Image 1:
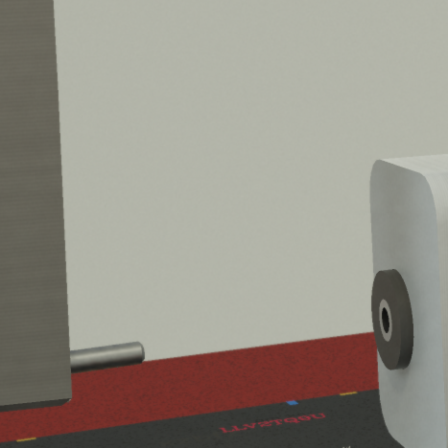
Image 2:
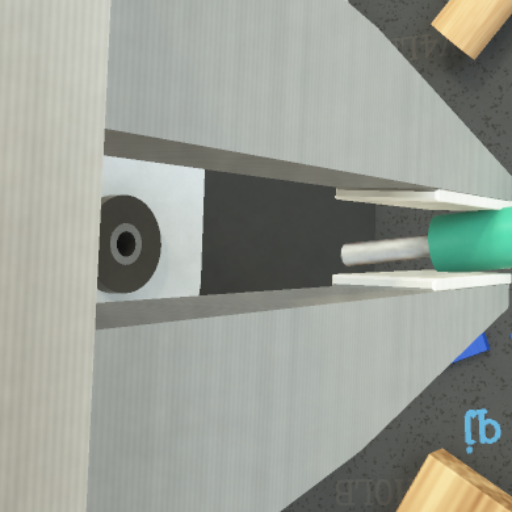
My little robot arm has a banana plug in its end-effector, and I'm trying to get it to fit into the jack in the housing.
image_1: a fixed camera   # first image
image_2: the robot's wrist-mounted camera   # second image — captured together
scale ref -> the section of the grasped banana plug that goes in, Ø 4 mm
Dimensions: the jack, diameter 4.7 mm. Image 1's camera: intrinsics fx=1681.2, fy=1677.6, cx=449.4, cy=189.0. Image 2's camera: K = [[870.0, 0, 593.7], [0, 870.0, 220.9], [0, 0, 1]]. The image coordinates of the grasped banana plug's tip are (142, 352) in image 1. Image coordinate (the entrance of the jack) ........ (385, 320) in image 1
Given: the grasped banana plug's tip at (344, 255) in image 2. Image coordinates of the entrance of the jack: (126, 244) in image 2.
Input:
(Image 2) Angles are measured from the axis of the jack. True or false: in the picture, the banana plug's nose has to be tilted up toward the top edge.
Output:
True
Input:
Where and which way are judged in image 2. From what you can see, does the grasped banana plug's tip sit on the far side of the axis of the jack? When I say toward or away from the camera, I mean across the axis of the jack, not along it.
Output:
Yes
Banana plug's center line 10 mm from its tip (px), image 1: (85, 360)
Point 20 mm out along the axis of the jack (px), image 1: (277, 332)
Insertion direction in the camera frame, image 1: [0.94, -0.08, 0.32]
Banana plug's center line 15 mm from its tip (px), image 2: (424, 246)
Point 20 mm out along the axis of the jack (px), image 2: (221, 242)
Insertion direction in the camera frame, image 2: [-0.97, 0.02, 0.23]
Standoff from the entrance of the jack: 44 mm
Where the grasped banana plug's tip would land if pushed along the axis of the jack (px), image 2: (131, 257)
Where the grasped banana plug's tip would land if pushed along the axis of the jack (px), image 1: (382, 324)
